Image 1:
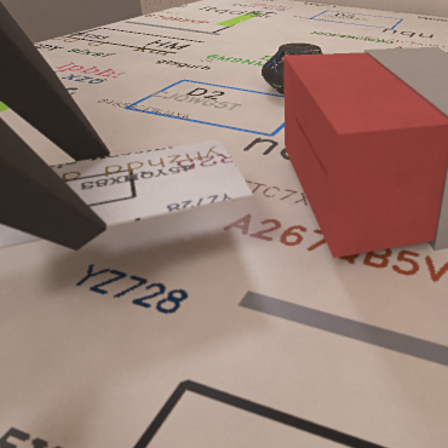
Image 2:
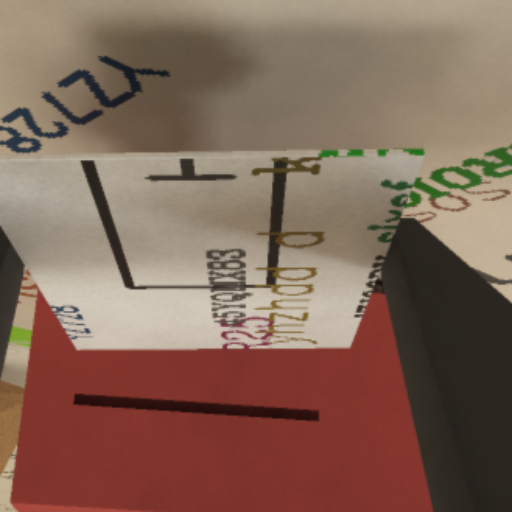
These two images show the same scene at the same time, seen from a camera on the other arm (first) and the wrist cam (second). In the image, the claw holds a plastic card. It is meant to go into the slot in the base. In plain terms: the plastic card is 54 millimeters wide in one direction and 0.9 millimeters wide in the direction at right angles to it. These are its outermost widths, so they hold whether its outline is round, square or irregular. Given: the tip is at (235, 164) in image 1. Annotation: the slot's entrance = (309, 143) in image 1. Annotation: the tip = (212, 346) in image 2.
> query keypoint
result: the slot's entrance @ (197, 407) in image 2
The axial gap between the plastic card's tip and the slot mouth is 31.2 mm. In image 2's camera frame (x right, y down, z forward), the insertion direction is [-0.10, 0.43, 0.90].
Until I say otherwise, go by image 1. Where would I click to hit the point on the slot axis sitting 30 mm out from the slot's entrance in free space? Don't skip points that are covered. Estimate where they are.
(237, 150)
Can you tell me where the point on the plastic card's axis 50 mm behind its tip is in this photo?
(99, 188)
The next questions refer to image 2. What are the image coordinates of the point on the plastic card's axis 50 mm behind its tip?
(202, 260)
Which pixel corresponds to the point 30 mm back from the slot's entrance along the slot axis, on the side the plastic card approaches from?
(211, 378)
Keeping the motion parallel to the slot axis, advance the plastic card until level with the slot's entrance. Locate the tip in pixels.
(198, 380)
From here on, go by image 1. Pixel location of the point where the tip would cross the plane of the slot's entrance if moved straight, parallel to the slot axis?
(309, 156)
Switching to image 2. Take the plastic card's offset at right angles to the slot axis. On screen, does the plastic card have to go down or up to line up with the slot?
Down
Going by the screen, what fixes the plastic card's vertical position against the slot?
Bring it lower
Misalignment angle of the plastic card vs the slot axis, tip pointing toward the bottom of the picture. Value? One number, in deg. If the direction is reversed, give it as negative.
1
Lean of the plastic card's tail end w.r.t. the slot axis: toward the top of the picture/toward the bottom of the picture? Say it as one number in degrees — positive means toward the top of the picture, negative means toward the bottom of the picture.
1
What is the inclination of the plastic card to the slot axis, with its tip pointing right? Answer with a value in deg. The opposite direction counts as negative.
8
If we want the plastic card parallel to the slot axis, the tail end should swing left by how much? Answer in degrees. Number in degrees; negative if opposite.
-8
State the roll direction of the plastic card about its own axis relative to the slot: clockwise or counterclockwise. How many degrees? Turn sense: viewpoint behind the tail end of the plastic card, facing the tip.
Counterclockwise, 3°
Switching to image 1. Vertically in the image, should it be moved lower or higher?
Higher
